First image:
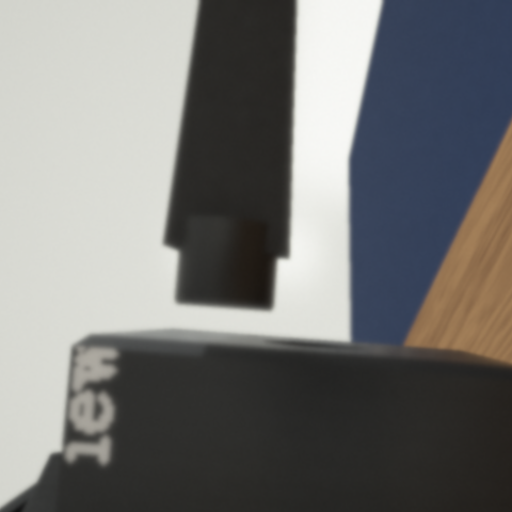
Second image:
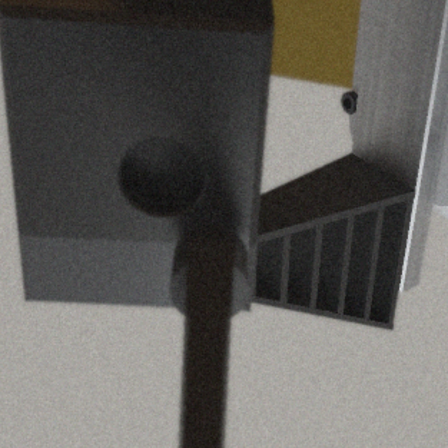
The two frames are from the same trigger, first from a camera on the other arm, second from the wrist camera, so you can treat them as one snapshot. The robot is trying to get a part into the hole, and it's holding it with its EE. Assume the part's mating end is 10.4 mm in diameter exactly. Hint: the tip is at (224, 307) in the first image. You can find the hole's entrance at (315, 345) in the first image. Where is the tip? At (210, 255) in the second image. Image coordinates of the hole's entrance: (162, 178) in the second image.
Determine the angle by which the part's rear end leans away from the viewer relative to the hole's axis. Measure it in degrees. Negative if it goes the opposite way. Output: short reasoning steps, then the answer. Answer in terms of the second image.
Tip at (210, 255)
30 mm back along its center line: (203, 402)
If it were straight, that would be at (203, 402)
The difference has a component of 0.0 px away from the viewer
At about 6.74 px/mm, that's 0.0 / 6.74 = 0.0 mm
Its rear end leans asin(0.0 / 30) = 0° that way
Answer: 0
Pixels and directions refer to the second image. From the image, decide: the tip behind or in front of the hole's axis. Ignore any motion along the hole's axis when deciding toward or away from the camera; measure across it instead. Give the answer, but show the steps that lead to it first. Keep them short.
The second image: tip at (210, 255), hole at (162, 178)
The first image: tip at (224, 307), hole at (315, 345)
Let g be the gap along the axis, d the offset away from the second image's camera, and s the offset to the right in the second image
s ≈ 7.7 mm
In the second image it looks 9.4 mm out along the axis: 0.47 g + 0.88 d - 0.06 s = 9.4
In the first image it looks 3.2 mm out along the axis: 1.0 g - 0.05 s = 3.2
Solving: g = 3.6 mm, d = 9.3 mm
Answer: behind
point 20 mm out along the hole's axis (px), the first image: (329, 175)
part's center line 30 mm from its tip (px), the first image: (248, 30)
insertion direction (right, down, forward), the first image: [-0.08, 1.00, -0.05]
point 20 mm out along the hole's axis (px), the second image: (149, 258)
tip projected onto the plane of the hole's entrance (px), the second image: (211, 242)
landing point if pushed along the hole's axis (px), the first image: (221, 341)
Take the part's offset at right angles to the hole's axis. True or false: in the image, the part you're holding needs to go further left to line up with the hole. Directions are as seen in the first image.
False
